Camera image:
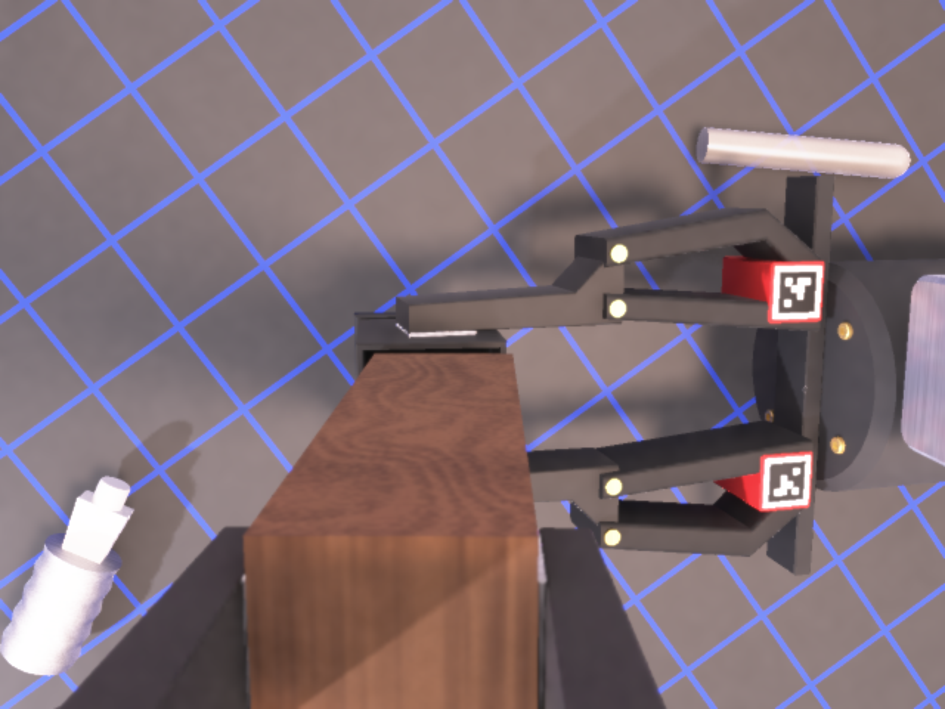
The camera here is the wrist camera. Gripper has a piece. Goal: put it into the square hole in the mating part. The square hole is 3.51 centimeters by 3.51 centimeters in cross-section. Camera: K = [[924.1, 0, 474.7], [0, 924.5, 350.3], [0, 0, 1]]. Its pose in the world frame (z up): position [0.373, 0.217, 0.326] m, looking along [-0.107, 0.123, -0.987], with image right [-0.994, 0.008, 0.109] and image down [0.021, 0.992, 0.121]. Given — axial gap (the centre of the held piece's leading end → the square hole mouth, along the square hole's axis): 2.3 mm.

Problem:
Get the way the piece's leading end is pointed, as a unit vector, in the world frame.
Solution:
[-0.13, -0.05, -0.99]
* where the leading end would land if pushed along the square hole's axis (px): (443, 419)
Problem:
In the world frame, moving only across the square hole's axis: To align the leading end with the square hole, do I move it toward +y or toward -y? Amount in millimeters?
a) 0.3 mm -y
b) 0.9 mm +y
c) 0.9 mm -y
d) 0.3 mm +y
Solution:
c
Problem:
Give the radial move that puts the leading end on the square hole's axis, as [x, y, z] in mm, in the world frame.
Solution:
[2.8, -0.9, 0.0]
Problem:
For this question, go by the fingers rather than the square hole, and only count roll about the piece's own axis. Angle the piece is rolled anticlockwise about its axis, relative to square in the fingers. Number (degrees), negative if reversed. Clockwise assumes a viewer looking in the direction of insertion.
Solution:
0
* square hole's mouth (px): (432, 416)
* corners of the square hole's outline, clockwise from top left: (362, 350), (500, 347), (500, 479), (365, 484)
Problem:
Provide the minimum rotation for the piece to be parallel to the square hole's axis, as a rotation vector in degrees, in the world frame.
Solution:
[0, -7, 0]
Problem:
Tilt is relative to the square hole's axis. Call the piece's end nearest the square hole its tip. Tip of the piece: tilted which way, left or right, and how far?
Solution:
7° to the right
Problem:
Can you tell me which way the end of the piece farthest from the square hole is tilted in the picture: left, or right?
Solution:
Left
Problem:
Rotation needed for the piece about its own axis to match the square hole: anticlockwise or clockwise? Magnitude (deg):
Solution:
0°
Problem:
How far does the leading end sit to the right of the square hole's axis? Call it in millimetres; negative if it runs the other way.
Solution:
2.8
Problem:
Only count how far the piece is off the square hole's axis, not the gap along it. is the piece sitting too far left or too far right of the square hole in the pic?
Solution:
too far right
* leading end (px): (444, 421)
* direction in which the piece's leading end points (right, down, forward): [0.02, -0.17, 0.99]
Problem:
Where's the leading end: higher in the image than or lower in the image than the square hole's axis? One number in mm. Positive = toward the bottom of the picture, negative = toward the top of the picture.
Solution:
0.9
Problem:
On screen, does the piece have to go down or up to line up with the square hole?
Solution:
Up
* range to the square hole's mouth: 23.8 cm
